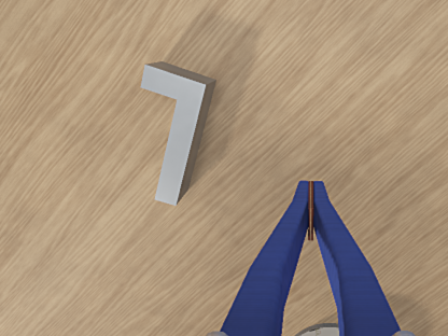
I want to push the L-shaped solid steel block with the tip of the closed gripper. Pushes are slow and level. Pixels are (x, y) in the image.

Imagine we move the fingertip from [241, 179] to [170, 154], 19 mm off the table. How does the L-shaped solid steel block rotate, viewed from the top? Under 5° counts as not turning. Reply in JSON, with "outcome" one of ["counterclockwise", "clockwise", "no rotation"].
{"outcome": "clockwise"}
